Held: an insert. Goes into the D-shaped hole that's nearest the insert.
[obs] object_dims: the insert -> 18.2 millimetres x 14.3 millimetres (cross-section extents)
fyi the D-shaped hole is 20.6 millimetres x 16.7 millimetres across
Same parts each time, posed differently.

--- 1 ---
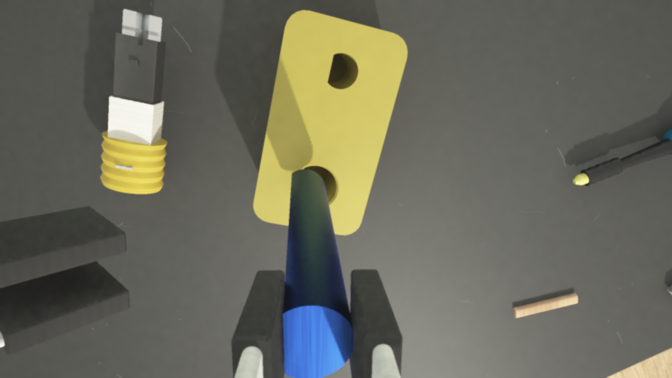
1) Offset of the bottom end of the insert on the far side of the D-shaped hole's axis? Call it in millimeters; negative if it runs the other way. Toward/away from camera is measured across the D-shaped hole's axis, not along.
-3.3

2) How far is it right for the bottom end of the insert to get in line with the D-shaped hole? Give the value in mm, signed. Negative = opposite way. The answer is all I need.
4.4

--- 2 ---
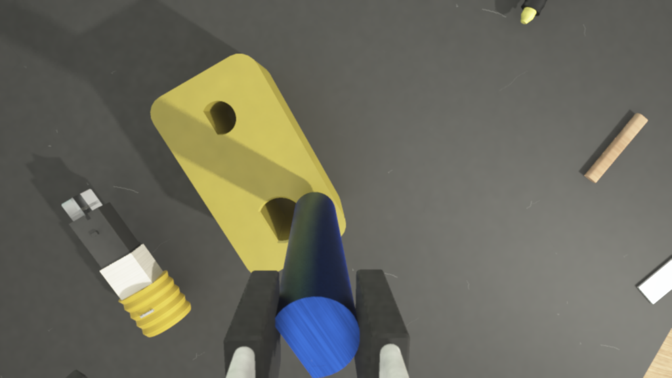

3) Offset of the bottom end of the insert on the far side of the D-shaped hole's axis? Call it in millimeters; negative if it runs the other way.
-8.5

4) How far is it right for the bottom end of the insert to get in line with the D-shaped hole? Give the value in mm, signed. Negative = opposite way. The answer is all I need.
-14.0

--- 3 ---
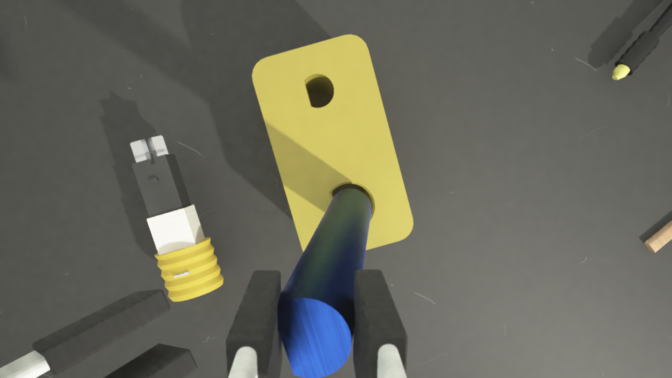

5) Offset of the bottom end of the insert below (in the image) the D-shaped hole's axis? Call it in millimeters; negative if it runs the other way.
0.4

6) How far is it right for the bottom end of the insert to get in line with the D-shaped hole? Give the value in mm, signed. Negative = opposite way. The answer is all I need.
-0.1
